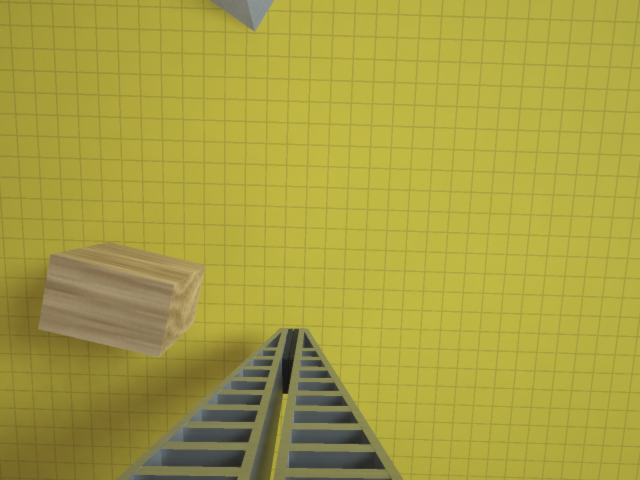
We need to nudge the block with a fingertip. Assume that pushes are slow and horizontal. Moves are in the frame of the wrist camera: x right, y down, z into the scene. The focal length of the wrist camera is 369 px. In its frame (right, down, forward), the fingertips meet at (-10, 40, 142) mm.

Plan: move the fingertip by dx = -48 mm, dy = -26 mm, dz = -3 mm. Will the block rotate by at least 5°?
Yes
